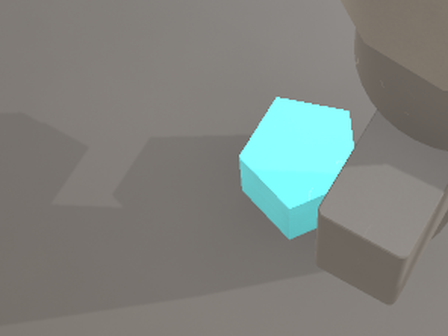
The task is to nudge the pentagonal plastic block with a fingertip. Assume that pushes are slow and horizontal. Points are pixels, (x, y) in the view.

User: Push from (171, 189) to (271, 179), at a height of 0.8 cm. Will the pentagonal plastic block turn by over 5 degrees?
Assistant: No.
